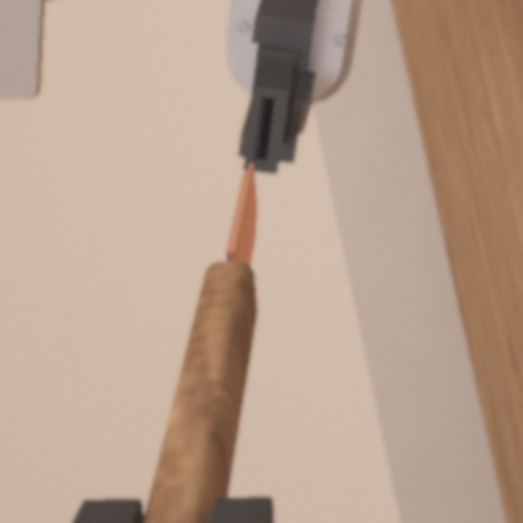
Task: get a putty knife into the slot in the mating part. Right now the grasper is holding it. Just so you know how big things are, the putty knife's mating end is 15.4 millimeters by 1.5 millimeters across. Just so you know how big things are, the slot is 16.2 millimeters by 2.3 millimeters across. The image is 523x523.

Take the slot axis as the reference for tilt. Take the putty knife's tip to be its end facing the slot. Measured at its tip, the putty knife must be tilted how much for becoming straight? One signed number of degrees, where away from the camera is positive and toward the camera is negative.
+6°
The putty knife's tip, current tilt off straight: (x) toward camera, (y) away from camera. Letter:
x
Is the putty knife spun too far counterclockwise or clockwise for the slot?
Counterclockwise
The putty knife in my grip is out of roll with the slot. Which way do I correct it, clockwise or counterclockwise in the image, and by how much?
Clockwise, by 10°.
